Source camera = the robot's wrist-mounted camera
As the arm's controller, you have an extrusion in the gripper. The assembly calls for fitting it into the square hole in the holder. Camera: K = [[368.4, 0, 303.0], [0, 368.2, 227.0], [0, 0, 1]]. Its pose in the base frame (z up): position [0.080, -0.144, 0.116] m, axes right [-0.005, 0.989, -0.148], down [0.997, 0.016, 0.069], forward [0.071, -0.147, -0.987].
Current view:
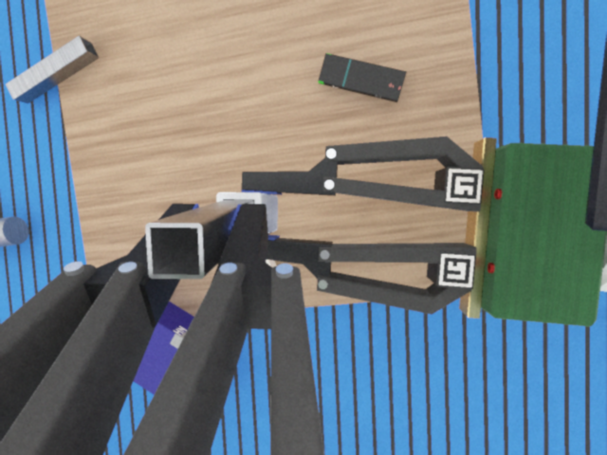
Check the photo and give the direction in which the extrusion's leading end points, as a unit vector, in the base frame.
[-0.08, -0.11, -0.99]
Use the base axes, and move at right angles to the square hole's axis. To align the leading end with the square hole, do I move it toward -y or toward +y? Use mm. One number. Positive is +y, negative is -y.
-0.1
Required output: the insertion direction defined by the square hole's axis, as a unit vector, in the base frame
[0.01, -0.06, -1.00]
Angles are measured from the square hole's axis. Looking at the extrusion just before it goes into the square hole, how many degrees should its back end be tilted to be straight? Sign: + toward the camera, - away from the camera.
-2.3°
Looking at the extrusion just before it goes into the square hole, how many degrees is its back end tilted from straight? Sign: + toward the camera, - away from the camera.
+2.3°
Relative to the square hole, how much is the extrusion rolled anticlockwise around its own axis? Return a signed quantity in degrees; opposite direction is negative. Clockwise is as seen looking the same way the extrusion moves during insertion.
0.0
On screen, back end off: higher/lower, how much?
Lower, 5.3°
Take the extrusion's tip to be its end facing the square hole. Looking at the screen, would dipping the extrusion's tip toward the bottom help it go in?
Yes
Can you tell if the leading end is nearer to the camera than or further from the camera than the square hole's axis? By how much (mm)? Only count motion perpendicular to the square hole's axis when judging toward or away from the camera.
Nearer, 0.1 mm
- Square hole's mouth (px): (238,215)
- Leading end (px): (238,215)
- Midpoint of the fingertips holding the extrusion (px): (221,221)
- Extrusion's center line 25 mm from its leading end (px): (225,223)
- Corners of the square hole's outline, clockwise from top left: (222,199), (254,199), (254,231), (223,231)
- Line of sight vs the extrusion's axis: 13.9°
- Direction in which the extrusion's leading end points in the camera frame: [0.04, -0.15, 0.99]
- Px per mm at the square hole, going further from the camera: 2.1
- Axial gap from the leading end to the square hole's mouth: 1.1 mm
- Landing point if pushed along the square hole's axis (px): (238,215)
